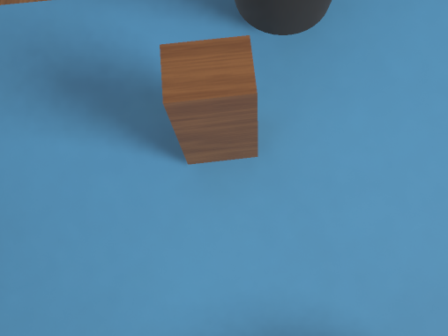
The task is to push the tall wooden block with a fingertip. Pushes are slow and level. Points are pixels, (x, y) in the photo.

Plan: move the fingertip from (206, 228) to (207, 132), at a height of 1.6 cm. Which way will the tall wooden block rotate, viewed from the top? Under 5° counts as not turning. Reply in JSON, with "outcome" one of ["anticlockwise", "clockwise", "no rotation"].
{"outcome": "clockwise"}
